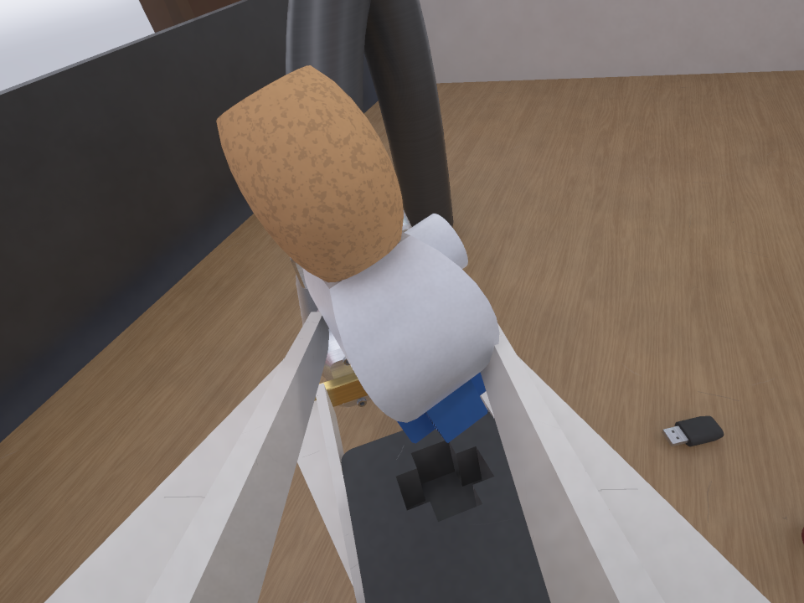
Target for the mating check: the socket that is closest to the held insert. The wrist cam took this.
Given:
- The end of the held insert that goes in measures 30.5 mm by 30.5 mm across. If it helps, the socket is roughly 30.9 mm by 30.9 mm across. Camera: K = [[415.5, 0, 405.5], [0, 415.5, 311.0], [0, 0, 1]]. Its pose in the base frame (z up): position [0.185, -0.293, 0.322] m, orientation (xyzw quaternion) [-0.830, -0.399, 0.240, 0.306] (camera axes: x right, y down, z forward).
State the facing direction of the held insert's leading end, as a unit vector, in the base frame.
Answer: [0.36, 0.13, -0.92]
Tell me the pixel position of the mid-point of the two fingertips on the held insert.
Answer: (400, 324)
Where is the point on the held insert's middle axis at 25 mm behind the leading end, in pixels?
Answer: (409, 343)
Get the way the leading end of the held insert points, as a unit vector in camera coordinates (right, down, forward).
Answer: [0.45, 0.77, 0.45]
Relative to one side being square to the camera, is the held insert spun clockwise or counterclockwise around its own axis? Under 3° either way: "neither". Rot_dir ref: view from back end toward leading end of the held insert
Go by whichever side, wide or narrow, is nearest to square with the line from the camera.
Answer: Counterclockwise
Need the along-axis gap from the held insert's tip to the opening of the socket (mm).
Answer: 30.3
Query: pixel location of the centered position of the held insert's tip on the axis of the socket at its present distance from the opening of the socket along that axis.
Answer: (427, 408)
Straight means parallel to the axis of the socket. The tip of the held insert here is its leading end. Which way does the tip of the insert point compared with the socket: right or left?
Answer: Right
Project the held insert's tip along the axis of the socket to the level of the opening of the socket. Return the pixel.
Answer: (459, 470)
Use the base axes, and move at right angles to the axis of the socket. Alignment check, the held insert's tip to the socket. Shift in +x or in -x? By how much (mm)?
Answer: 1.8 mm -x
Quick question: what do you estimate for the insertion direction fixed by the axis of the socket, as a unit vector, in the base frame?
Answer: [0.28, -0.13, -0.95]
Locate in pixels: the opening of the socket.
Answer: (443, 476)
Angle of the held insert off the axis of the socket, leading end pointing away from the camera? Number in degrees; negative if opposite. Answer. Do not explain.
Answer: 2
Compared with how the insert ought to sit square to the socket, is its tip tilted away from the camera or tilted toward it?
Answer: Away from the camera
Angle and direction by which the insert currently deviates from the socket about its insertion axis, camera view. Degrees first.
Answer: 7° counterclockwise
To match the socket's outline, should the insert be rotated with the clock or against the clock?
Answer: with
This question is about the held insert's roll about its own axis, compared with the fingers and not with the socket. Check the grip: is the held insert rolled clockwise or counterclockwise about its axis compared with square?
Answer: Counterclockwise
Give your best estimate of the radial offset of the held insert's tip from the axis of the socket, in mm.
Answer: 5.8
